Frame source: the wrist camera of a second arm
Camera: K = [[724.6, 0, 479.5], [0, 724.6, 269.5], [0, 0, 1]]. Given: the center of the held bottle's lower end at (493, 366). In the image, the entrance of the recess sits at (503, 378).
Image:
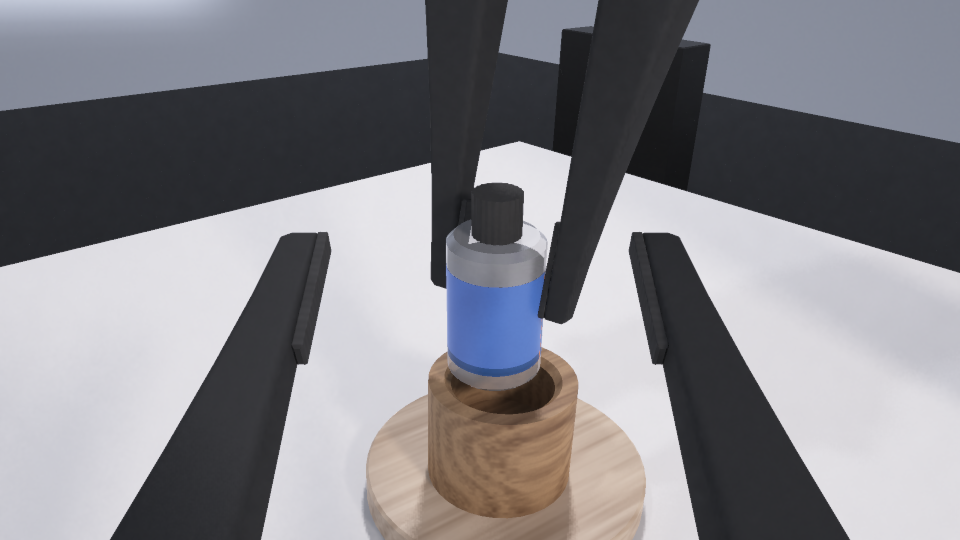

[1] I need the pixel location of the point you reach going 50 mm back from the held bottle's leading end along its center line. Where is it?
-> (497, 209)
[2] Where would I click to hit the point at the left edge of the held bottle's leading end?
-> (454, 365)
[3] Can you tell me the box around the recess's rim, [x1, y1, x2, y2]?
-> [451, 350, 555, 409]
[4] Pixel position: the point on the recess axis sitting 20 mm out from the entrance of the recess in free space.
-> (506, 318)
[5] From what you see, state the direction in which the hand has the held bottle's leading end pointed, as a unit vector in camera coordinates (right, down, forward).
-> [-0.01, 0.88, 0.48]
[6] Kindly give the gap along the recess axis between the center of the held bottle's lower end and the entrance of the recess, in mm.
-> 2 mm
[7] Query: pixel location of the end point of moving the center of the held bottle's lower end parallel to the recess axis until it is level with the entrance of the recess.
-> (493, 373)
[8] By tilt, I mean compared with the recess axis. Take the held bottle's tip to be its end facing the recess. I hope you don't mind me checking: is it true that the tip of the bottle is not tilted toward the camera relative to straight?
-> Yes
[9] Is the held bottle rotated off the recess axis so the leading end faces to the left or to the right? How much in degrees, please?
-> Right, 1 degree
